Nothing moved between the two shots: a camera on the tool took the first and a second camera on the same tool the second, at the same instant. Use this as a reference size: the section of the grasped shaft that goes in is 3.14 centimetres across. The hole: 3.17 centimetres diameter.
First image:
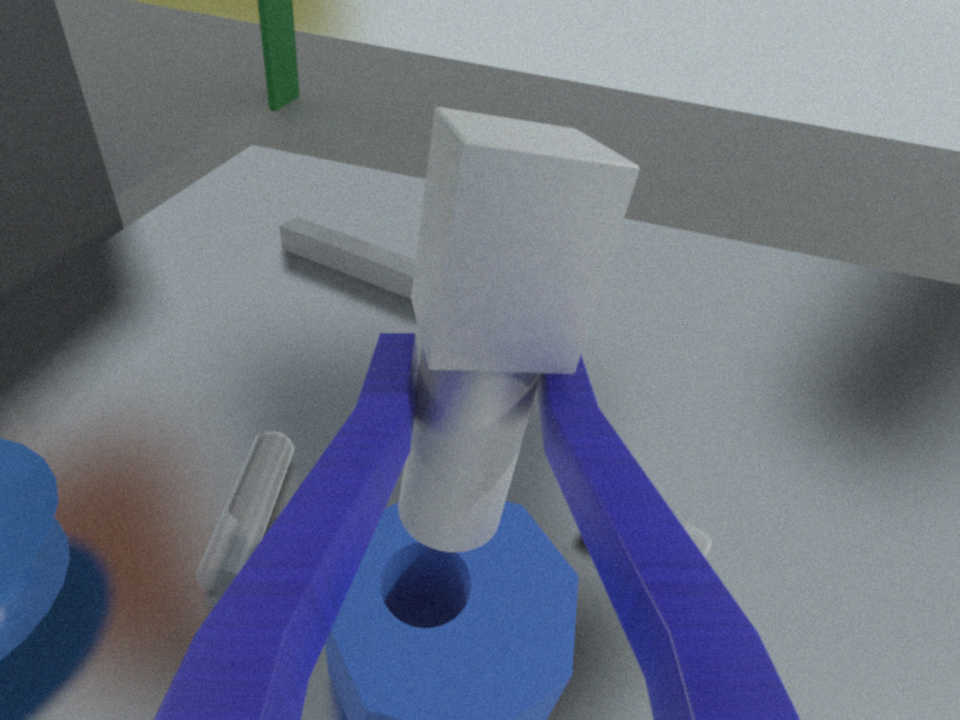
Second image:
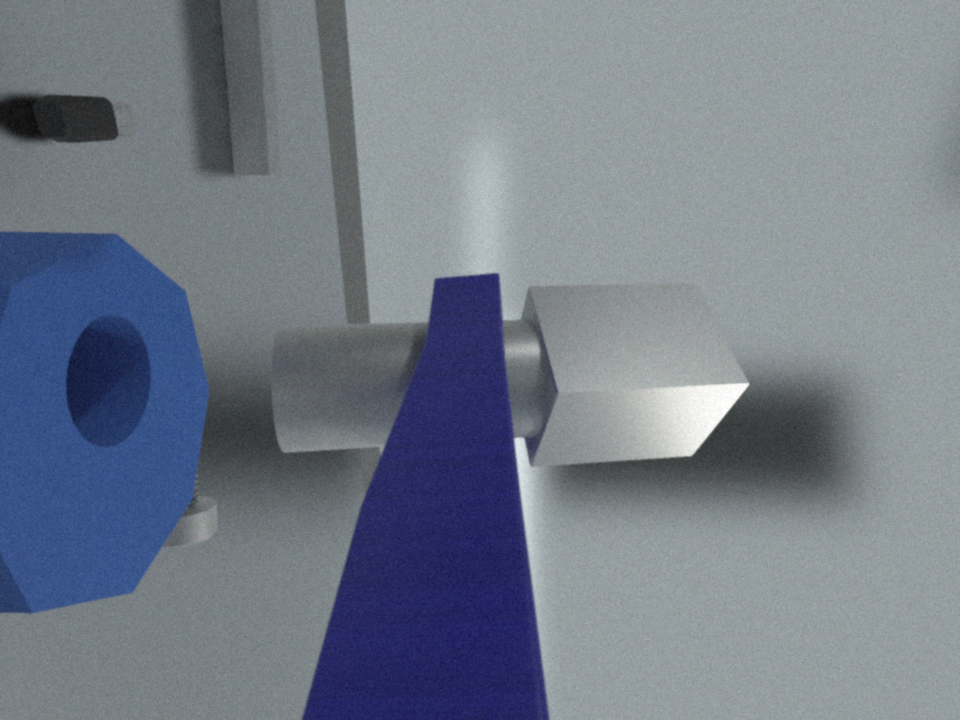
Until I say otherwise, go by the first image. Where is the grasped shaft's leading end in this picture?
(449, 510)

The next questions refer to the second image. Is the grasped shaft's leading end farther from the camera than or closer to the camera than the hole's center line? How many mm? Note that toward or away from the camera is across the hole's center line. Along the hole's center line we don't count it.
Farther, 5.1 mm

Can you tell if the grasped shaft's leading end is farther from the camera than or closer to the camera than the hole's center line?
Farther

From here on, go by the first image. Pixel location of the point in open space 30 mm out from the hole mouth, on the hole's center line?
(432, 534)

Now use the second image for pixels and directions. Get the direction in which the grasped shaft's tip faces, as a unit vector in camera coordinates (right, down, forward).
[-0.99, 0.04, -0.16]

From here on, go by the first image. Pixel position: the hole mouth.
(426, 582)

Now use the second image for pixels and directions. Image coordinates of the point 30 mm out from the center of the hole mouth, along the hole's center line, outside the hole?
(239, 382)

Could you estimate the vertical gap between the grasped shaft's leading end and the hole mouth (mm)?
39.2 mm

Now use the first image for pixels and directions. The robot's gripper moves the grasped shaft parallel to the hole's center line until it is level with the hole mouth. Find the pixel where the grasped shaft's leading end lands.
(439, 575)

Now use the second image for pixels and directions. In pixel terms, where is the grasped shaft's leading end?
(284, 388)

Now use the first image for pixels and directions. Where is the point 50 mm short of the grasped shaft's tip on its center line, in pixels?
(477, 376)

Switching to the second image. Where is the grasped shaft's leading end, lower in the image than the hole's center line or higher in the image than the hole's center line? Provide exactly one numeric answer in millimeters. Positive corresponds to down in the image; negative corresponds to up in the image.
+1.3

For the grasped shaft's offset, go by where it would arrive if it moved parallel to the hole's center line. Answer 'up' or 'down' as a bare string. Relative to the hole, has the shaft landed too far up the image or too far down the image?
down

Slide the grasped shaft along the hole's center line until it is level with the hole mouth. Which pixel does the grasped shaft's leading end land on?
(125, 386)

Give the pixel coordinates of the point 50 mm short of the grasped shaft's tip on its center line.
(481, 380)

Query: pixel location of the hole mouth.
(113, 380)

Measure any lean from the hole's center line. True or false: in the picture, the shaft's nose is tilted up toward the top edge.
False

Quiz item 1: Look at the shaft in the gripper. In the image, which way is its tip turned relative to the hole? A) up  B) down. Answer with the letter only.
B

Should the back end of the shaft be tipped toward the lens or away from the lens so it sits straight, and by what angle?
Toward the lens, 8°

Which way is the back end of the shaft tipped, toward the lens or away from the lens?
Away from the lens
